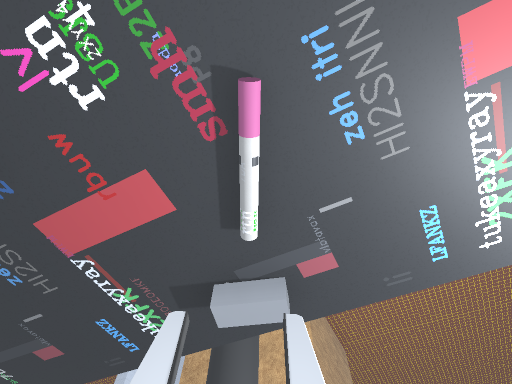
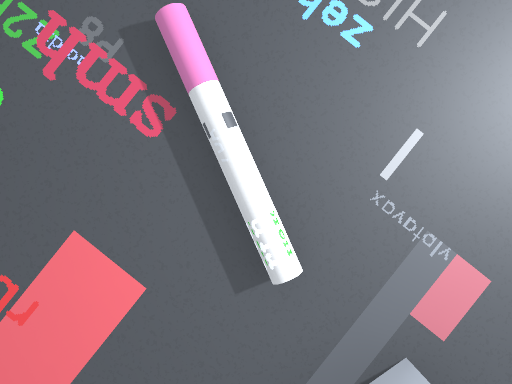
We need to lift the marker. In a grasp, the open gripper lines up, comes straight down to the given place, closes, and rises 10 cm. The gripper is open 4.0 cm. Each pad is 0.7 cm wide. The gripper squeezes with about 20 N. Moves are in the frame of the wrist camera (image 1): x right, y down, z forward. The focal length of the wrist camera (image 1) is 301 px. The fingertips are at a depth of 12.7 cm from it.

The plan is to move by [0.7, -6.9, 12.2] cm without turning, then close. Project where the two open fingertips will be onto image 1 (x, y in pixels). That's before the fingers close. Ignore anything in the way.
[229, 171] and [278, 172]

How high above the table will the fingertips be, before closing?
0.8 cm

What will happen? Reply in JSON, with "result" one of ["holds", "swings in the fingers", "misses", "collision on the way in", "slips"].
{"result": "holds"}

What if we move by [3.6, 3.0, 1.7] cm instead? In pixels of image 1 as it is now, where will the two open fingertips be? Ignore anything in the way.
[272, 365] and [356, 367]

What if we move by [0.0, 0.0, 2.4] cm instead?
[199, 296] and [278, 298]

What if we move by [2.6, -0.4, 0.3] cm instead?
[249, 304] and [342, 306]
